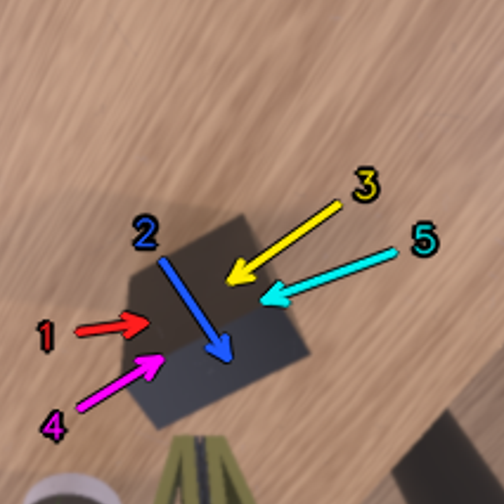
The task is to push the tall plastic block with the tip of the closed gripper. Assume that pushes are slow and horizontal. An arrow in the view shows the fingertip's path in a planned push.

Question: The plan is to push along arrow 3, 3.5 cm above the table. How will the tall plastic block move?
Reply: It slides along with almost no turn.
